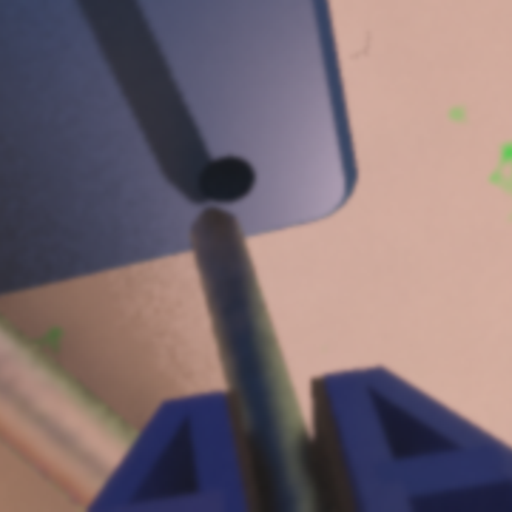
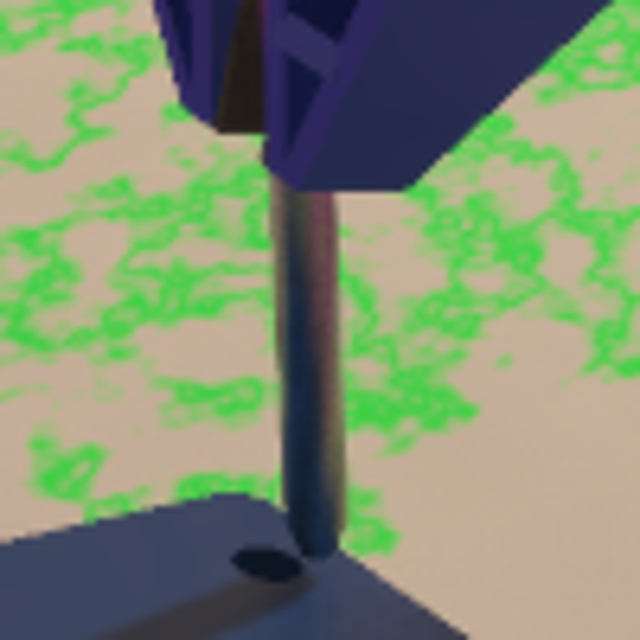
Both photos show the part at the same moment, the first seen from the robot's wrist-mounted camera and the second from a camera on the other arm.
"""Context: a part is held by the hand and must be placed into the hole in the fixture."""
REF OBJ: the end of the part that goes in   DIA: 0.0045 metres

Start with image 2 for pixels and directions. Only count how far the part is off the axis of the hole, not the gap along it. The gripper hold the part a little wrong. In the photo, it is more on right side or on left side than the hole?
Right side
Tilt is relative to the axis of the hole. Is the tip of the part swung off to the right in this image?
Yes.
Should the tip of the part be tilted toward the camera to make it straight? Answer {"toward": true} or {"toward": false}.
{"toward": true}
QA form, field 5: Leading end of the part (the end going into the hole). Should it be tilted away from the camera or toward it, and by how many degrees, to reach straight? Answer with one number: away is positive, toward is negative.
-6°
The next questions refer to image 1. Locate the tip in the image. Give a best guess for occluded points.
(211,219)
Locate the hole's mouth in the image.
(227,179)
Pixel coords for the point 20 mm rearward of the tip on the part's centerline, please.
(248,346)
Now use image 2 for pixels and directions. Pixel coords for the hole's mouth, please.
(267,564)
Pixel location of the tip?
(318,551)
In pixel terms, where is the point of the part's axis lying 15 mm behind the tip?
(309,359)
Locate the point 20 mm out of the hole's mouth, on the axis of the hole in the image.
(310,298)
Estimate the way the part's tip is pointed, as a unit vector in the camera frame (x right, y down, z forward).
[-0.01, 0.83, 0.56]
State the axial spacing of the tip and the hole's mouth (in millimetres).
1.5
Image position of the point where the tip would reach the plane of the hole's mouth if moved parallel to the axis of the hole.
(314,570)
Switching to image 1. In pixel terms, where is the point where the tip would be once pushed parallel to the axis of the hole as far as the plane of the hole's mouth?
(209,208)
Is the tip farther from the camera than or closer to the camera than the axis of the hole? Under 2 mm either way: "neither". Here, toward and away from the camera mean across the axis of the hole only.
Farther
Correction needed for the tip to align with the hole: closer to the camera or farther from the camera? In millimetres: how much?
2.5 mm closer
